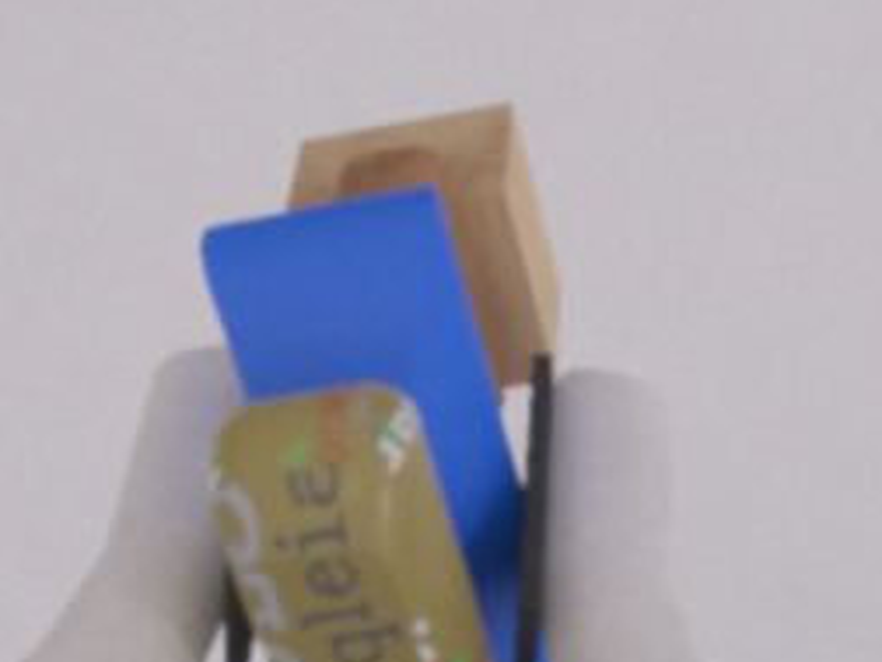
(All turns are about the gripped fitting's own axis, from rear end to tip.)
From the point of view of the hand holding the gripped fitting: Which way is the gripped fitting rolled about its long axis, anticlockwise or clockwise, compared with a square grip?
Anticlockwise
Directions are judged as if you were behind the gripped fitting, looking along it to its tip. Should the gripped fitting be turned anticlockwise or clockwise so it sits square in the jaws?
Clockwise
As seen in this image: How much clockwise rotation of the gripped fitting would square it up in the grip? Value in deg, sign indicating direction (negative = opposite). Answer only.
16
